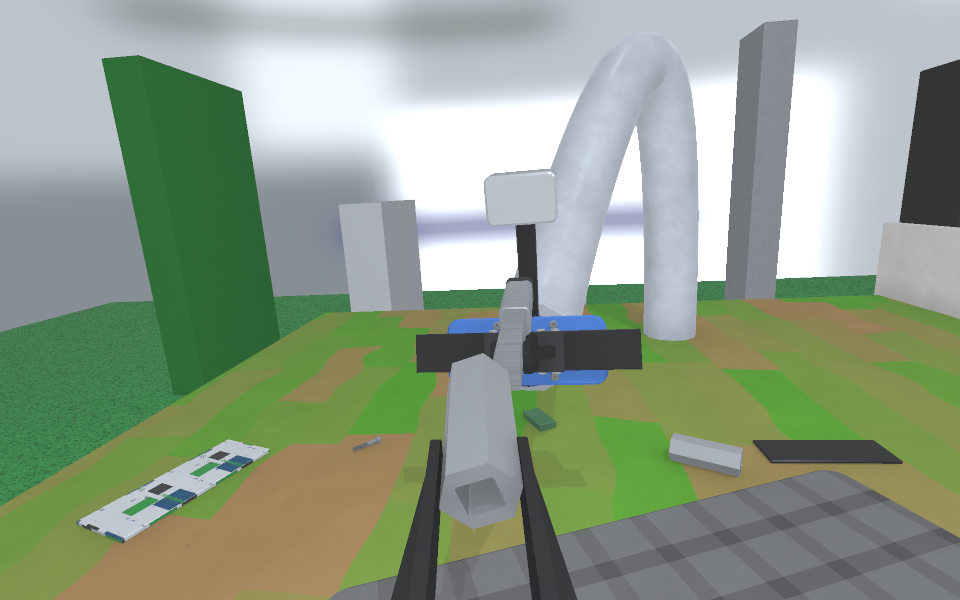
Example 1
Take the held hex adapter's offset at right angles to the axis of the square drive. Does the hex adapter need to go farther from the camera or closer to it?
Closer to the camera, by 2.1 mm.

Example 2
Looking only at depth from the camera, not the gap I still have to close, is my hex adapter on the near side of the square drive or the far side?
It's on the far side.

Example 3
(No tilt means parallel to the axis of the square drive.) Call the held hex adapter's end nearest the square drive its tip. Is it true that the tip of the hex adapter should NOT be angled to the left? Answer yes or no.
yes

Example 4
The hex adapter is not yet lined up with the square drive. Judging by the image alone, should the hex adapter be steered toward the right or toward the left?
Toward the right

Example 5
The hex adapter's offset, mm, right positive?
-9.2 mm

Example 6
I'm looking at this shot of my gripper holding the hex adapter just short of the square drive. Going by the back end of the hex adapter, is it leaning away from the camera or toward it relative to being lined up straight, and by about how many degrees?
Away from the camera, 3.8°

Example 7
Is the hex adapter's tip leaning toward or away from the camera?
It's leaning toward the camera.

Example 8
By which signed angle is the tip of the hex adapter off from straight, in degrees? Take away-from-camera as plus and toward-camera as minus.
-3.8°

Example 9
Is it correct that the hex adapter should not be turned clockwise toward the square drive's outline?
No
